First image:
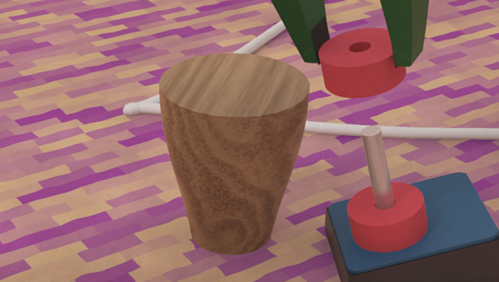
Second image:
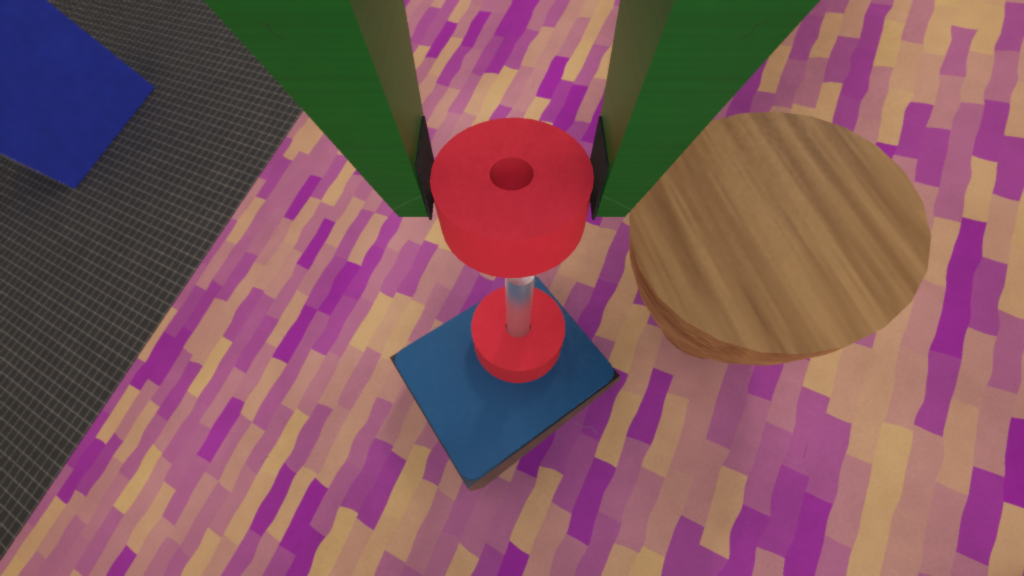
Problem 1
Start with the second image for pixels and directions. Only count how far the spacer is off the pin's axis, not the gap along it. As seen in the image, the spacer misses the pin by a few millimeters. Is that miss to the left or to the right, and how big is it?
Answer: To the left, 2 mm
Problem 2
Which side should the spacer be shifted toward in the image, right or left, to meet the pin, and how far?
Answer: Right, 2 mm
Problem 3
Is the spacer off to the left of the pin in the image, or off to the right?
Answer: It's off to the left.
